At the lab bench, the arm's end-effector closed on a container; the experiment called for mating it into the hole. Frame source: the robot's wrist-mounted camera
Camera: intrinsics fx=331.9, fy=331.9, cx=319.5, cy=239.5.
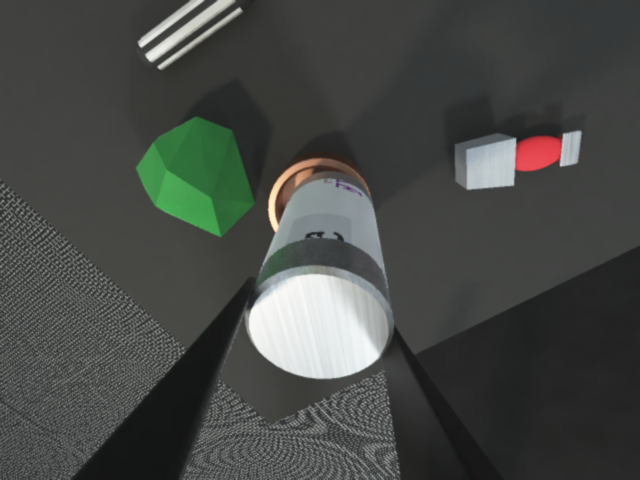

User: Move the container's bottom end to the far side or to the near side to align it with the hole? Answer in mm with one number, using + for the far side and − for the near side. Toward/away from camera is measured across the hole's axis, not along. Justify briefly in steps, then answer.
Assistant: Leading end at (330, 211), hole at (320, 211)
Gap along the axis ≈ 3.9 mm
Pushed straight in, it lands at (330, 209)
Its miss has a component of 1.9 px to the near side
Scale that way ≈ 1.54 px/mm
Offset = 1.9 / 1.54 = 1.2 mm
So: 1.2
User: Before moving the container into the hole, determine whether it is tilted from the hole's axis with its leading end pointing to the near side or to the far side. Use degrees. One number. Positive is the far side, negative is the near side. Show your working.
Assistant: Leading end at (330, 211)
50 mm back along its center line: (325, 255)
If it were straight, that would be at (330, 247)
The difference has a component of 8.0 px to the far side
At about 1.9 px/mm, that's 8.0 / 1.9 = 4.2 mm
Its back end leans asin(4.2 / 50) = 5° that way, so its leading end points to the near side
So: -5
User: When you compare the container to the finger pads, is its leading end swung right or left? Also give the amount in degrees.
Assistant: Right, 1 degree
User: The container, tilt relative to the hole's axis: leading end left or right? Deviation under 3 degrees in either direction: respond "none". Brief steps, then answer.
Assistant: Leading end at (330, 211)
50 mm back along its center line: (325, 255)
If it were straight, that would be at (330, 247)
The difference has a component of 4.1 px left
At about 2.12 px/mm, that's 4.1 / 2.12 = 1.9 mm
Its back end leans asin(1.9 / 50) = 2° that way, so its leading end points right
So: none
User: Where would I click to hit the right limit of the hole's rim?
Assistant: (362, 212)
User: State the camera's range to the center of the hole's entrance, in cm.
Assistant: 20.6 cm
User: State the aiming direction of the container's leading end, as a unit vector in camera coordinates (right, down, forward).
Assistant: [0.07, -0.48, 0.87]
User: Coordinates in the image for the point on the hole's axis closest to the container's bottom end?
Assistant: (319, 213)
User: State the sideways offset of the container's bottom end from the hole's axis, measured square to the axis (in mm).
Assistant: 6.4 mm
